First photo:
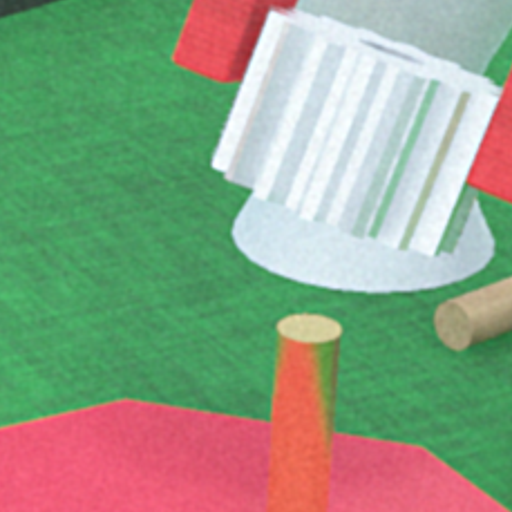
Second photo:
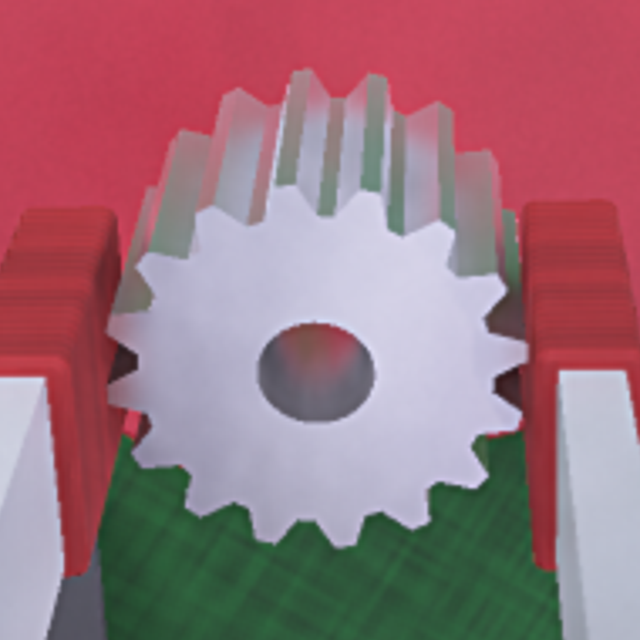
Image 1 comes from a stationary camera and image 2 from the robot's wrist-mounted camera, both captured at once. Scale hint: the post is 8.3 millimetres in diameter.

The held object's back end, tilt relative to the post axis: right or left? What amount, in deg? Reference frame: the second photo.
left, 11°
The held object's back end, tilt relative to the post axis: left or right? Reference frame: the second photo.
left
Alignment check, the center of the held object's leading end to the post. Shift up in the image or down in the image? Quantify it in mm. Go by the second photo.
down, 5.6 mm
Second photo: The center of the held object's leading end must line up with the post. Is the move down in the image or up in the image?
down
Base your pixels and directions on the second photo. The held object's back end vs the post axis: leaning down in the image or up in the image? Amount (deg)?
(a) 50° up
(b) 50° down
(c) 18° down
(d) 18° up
c
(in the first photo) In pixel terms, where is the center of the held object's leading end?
(331, 204)
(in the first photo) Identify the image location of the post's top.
(309, 328)
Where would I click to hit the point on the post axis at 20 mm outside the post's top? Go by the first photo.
(318, 187)
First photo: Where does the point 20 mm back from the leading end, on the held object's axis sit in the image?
(391, 54)
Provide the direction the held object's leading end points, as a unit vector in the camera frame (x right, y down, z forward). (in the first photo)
[-0.32, 0.91, 0.26]
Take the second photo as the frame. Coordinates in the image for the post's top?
(337, 253)
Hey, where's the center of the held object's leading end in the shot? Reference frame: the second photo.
(329, 240)
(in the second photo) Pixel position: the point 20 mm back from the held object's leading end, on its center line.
(316, 371)
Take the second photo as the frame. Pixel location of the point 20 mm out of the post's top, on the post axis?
(375, 301)
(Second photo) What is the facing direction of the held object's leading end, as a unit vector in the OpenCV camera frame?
[0.00, -0.37, 0.93]
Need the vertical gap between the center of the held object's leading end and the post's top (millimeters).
20.6 mm
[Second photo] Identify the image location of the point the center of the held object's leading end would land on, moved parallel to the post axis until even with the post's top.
(295, 197)
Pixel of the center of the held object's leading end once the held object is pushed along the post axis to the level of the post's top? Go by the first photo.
(320, 352)
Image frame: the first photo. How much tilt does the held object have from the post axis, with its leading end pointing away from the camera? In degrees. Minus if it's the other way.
-13
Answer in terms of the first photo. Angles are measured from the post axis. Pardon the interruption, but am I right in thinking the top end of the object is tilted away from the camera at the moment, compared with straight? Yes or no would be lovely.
Yes
